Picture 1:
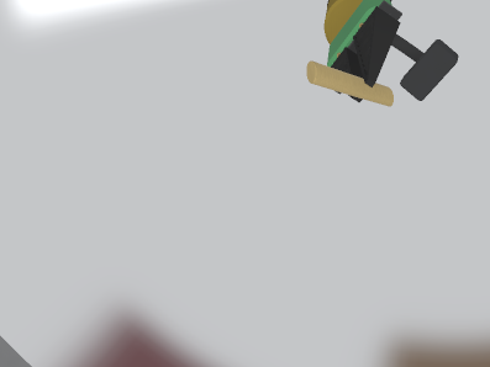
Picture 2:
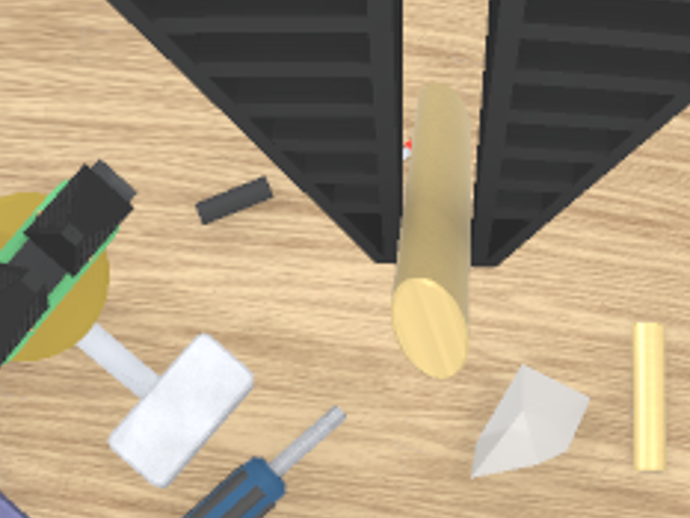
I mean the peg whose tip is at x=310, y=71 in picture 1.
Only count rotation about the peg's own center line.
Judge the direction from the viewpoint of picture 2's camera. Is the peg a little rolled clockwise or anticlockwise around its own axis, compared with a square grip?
Anticlockwise

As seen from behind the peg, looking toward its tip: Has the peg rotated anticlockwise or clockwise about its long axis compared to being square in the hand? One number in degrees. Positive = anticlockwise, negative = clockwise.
+19

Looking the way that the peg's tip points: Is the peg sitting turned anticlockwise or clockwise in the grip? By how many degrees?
19° anticlockwise
